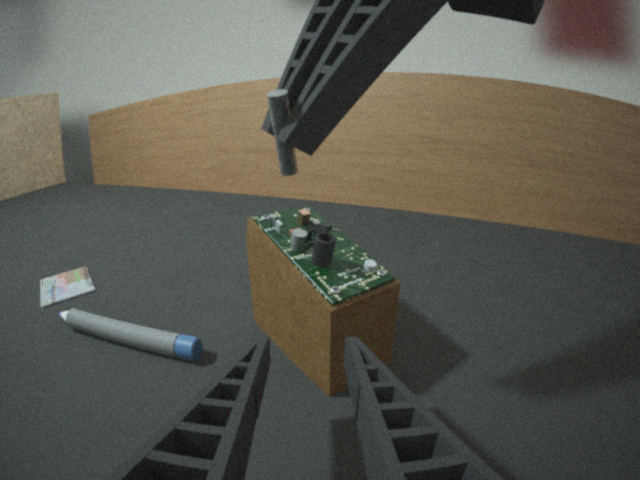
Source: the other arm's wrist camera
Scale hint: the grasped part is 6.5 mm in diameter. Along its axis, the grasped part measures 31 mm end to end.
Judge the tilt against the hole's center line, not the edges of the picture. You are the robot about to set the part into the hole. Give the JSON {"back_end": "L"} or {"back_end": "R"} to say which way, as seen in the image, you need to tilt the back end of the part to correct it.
{"back_end": "R"}
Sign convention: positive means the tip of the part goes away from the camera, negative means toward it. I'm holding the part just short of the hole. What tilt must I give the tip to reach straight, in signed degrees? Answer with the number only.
-14.8
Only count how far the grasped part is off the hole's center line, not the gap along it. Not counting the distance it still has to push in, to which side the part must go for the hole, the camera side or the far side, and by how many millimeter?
To the far side, 17 mm.
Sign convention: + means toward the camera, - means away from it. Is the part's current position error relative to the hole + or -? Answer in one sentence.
The error is +.
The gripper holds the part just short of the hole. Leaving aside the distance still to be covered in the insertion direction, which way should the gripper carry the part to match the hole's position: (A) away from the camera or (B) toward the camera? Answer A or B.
A
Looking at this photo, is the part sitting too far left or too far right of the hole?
It's sitting too far left.
